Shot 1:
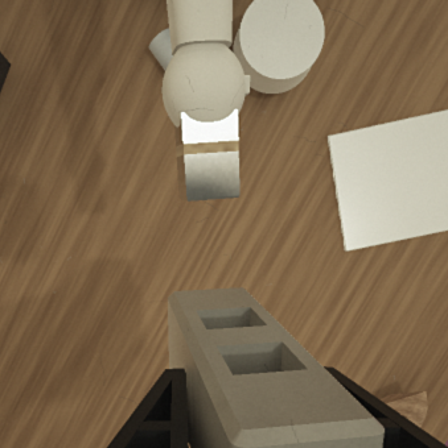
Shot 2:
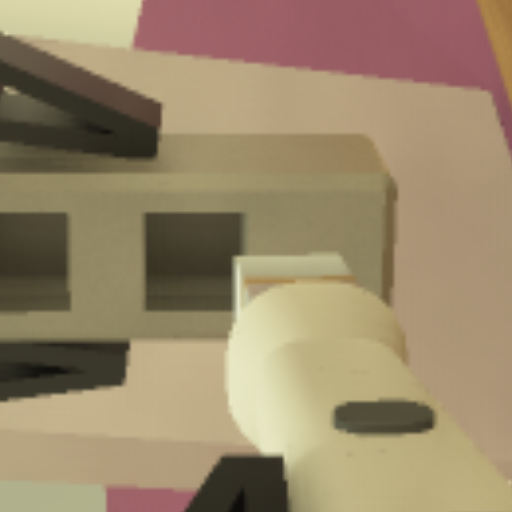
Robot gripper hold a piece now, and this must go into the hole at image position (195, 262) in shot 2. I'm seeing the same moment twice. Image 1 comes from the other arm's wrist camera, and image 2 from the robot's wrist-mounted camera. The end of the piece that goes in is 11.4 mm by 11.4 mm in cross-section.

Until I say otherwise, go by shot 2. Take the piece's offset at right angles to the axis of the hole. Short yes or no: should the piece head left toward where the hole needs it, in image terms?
Yes

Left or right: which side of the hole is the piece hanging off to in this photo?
right

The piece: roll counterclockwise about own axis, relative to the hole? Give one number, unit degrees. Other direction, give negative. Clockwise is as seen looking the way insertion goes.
0

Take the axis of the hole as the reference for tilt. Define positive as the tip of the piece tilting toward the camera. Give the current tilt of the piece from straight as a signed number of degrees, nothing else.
-2

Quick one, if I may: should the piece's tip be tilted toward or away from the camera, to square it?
Toward

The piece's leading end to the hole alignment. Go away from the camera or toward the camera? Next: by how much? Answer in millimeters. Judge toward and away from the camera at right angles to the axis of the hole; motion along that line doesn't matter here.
away, 1.8 mm

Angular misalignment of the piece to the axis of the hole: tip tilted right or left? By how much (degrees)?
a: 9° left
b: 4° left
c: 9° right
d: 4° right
b

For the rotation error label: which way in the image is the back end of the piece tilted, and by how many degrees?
Right, 4°
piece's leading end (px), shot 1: (208, 198)
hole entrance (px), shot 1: (229, 317)
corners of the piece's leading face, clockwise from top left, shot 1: (180, 199), (226, 196), (238, 197), (188, 201)
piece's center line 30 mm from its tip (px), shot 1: (201, 49)
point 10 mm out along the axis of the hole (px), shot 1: (230, 273)
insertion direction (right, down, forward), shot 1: [0.02, 0.94, 0.33]
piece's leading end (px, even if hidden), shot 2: (284, 304)
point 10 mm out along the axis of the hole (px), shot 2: (196, 287)
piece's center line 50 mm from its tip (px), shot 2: (372, 489)
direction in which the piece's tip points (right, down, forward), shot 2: [-0.07, -0.28, 0.96]
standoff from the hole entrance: 24.8 mm
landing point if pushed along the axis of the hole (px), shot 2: (271, 239)
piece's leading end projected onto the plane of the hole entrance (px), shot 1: (208, 305)
